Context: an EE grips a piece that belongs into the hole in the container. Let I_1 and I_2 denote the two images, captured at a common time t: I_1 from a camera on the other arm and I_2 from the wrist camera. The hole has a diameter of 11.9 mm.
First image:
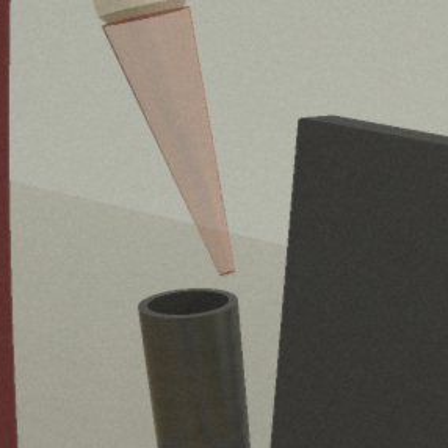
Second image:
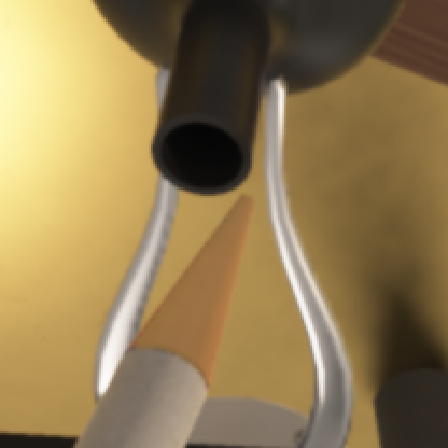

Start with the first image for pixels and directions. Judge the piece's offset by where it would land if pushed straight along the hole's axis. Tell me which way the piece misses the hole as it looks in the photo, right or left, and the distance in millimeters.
Right, 5.9 millimeters

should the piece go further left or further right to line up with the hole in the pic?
further left

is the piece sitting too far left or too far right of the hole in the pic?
too far right

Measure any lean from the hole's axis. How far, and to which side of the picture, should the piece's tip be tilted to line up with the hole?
12° to the left

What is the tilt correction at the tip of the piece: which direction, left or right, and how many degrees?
Left, 12°

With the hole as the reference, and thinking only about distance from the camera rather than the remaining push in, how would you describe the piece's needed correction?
Further from the camera
